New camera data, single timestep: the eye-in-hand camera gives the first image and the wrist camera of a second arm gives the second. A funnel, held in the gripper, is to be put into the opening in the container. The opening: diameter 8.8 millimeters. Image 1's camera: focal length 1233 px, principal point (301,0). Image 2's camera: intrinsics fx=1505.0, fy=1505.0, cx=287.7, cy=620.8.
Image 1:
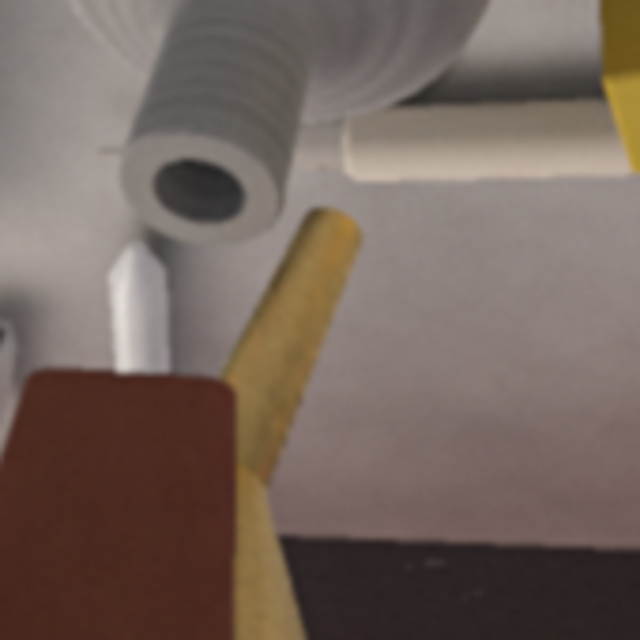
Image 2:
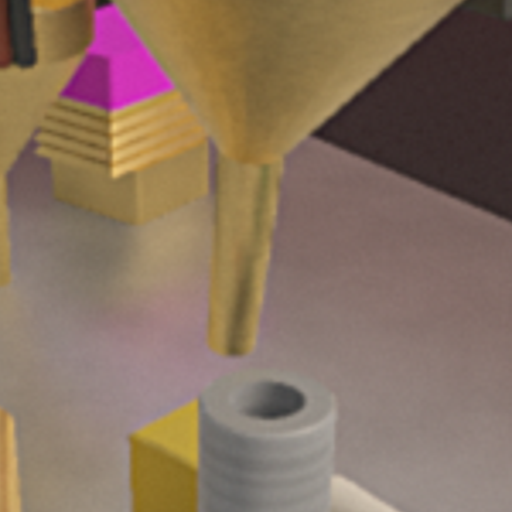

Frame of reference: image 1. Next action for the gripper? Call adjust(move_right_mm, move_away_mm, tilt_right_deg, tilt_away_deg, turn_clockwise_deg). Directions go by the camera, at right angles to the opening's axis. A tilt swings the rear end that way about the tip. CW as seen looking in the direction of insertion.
adjust(-12.6, 0.2, 12, -1, 0)
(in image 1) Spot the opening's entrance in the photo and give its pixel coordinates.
(199,192)
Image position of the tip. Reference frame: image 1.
(332,230)
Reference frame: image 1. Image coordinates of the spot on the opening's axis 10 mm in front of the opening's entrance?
(174,280)
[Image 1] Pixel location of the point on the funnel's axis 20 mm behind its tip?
(249,413)
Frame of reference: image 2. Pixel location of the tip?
(230,341)
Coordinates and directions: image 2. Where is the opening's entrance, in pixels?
(267,399)
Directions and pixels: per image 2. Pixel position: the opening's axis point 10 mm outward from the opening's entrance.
(269,318)
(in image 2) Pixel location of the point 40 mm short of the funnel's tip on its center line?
(265,18)
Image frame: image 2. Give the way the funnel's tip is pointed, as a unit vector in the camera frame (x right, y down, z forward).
[-0.11, 0.66, 0.74]
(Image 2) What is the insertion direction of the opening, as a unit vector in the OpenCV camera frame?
[-0.03, 0.79, 0.61]
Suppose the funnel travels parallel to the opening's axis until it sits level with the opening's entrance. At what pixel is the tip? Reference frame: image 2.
(230,350)
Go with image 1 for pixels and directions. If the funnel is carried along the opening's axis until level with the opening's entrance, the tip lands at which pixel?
(334,220)
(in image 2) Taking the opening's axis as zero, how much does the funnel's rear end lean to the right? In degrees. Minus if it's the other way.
4
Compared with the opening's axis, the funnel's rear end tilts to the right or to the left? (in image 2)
right
